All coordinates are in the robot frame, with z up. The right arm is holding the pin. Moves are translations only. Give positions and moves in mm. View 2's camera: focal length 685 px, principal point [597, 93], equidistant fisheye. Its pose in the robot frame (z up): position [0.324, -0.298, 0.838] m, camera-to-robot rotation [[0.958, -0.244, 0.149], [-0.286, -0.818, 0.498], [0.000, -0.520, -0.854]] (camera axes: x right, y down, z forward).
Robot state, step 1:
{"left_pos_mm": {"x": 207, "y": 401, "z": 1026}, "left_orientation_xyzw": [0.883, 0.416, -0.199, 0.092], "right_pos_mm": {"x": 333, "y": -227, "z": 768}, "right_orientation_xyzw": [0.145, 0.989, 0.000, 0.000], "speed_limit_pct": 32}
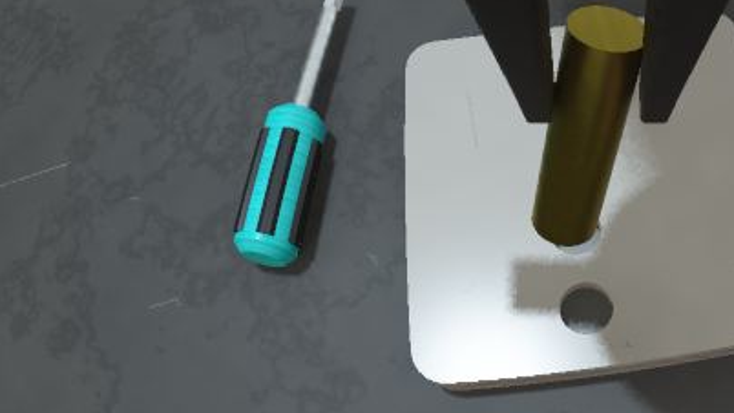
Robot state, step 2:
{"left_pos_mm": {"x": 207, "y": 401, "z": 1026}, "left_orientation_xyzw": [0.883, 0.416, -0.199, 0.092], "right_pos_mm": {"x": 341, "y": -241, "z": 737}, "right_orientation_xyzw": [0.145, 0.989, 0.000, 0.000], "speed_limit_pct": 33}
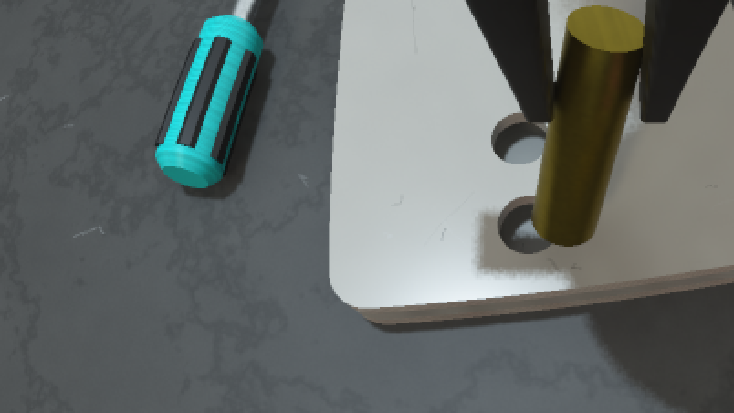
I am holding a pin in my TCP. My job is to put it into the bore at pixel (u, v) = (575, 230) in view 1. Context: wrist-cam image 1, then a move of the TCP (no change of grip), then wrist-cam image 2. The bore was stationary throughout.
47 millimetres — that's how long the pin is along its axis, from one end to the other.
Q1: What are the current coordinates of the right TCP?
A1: {"x": 341, "y": -241, "z": 737}
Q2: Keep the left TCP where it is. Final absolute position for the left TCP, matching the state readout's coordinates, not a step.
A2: {"x": 207, "y": 401, "z": 1026}
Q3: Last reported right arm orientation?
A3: [0.145, 0.989, 0.000, 0.000]
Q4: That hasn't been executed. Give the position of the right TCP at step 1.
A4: {"x": 333, "y": -227, "z": 768}
